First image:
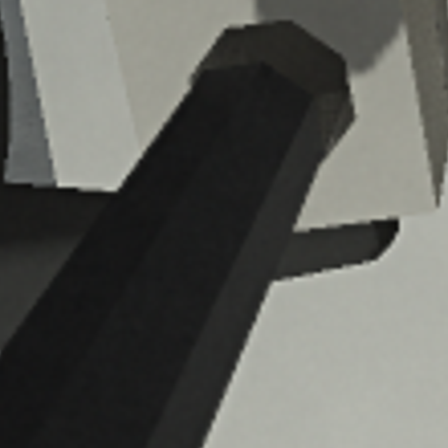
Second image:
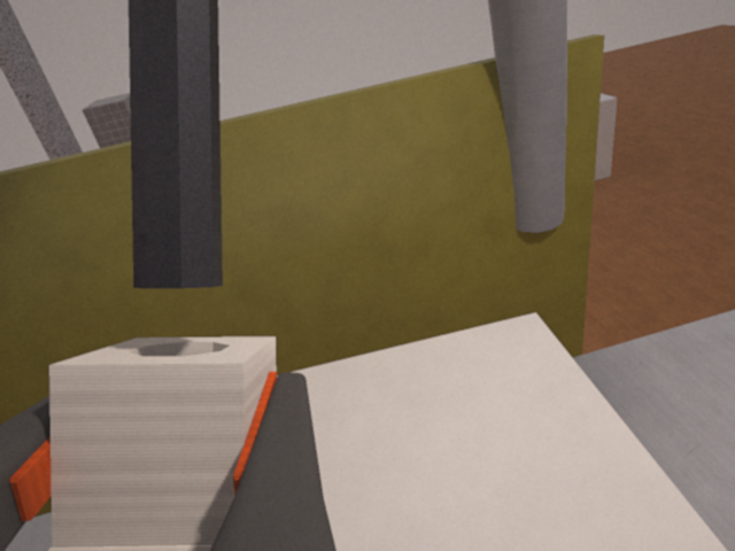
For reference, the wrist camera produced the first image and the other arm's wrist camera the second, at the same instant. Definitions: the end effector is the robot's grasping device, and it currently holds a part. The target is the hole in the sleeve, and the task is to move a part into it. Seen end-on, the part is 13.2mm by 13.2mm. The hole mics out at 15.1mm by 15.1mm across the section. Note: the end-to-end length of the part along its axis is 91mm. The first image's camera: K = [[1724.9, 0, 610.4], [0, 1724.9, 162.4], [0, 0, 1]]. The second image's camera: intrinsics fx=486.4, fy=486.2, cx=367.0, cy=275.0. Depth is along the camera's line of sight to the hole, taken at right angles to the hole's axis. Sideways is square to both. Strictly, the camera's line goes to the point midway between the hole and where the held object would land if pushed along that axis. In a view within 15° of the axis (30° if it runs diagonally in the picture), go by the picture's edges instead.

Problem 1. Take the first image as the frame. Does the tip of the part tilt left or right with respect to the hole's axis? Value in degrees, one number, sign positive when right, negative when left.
0
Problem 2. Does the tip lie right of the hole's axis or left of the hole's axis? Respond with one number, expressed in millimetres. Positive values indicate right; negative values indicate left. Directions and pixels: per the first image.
-0.5
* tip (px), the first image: (248, 134)
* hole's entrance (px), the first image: (272, 98)
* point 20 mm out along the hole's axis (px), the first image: (236, 168)
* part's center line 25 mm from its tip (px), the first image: (190, 236)
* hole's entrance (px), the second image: (181, 348)
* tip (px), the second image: (179, 286)
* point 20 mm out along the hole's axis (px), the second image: (180, 232)
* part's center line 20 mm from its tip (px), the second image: (177, 169)
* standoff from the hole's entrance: 10.7 mm
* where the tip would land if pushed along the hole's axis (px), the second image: (180, 349)
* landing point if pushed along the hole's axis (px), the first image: (267, 99)
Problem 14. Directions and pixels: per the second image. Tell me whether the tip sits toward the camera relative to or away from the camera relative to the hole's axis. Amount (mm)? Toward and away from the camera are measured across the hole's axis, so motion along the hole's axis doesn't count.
0.5 mm toward
